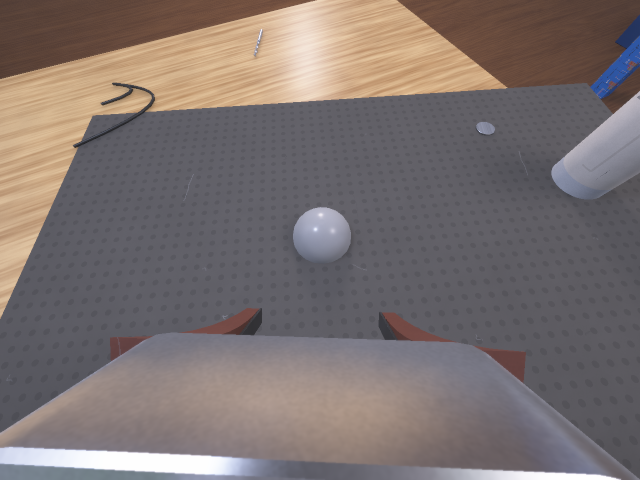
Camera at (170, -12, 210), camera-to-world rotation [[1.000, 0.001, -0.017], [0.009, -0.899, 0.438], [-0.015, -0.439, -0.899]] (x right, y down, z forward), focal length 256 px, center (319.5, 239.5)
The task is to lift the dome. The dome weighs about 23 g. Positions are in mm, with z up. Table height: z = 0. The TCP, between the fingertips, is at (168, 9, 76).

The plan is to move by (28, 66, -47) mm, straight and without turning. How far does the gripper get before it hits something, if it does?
All the way
